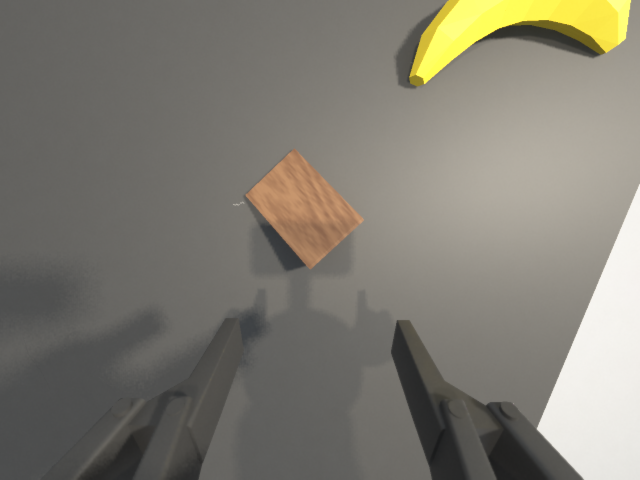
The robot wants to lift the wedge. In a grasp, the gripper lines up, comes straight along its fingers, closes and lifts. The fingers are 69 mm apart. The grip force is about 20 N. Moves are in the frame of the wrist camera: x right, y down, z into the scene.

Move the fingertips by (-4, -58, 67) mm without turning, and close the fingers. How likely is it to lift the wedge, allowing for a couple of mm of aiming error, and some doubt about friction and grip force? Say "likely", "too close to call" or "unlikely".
unlikely

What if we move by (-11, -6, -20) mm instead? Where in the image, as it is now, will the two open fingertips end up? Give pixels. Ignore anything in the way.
(192, 342) and (379, 344)

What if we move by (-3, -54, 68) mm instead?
(267, 225) and (360, 226)
